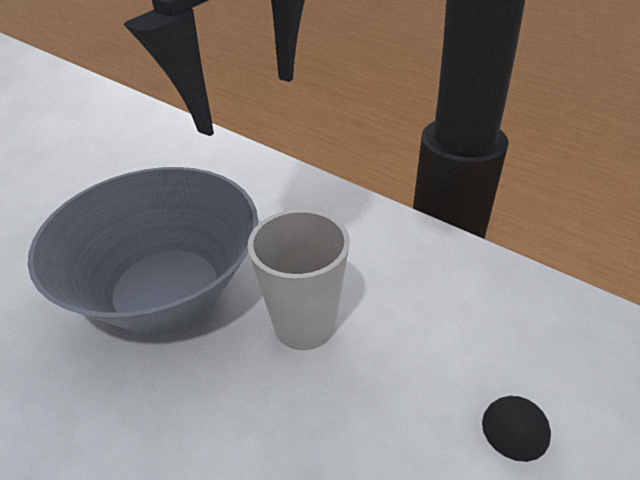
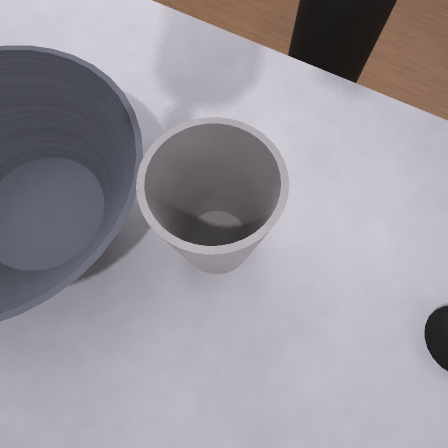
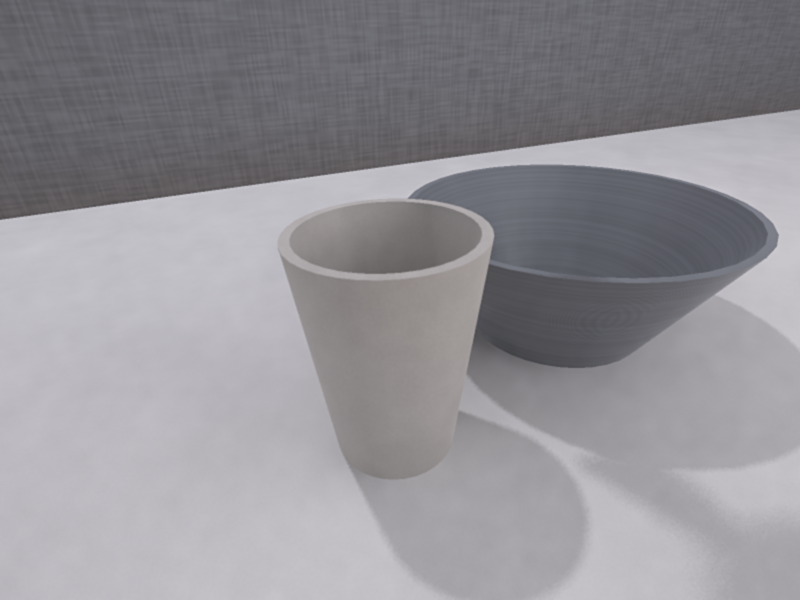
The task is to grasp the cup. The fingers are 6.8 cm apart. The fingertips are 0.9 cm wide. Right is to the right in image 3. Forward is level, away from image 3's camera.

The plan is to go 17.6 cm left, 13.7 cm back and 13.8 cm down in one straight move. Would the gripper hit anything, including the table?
No.
